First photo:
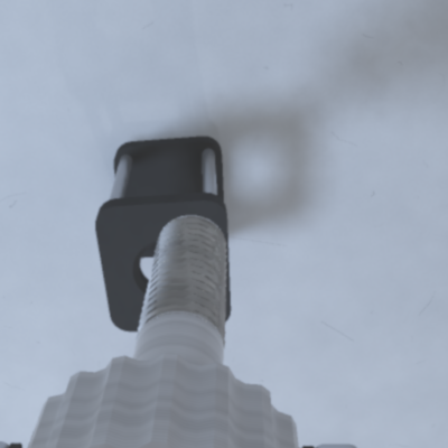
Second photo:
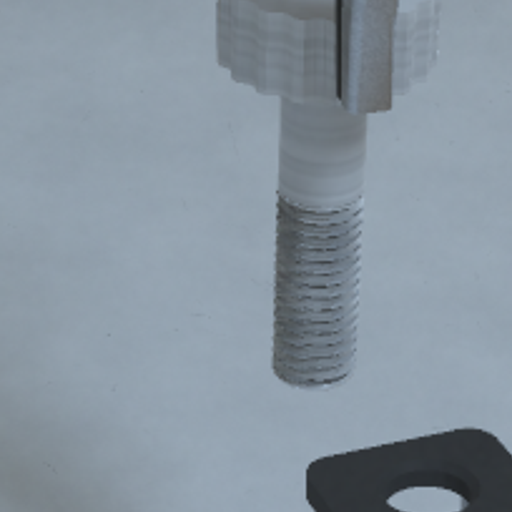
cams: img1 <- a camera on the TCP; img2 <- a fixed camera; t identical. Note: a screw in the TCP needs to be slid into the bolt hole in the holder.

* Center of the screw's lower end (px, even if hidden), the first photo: (191, 246)
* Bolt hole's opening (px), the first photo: (168, 271)
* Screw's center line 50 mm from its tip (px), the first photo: (179, 353)
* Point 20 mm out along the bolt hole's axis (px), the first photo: (166, 302)
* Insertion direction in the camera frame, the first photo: [0.04, -0.58, 0.81]
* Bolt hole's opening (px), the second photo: (428, 486)
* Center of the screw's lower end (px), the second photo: (313, 369)
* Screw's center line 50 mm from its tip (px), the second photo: (321, 182)
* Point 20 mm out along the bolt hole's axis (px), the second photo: (432, 415)
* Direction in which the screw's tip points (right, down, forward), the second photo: [-0.08, 0.87, 0.49]
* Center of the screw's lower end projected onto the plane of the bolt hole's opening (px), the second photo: (310, 486)
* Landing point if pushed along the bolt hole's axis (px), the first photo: (192, 199)

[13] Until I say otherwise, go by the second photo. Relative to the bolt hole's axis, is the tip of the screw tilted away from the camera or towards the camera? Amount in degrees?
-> Away, 2 degrees

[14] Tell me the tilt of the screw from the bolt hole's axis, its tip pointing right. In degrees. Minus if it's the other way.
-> -1

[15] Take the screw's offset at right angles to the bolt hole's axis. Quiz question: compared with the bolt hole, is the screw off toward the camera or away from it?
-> Toward it

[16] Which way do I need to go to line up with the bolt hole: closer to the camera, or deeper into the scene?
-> Deeper into the scene.
